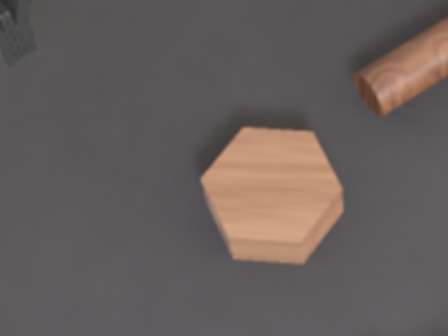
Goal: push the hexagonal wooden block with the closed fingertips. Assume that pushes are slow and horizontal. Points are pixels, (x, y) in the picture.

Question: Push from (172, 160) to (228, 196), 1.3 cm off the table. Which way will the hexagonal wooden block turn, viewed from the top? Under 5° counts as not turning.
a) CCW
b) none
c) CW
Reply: a
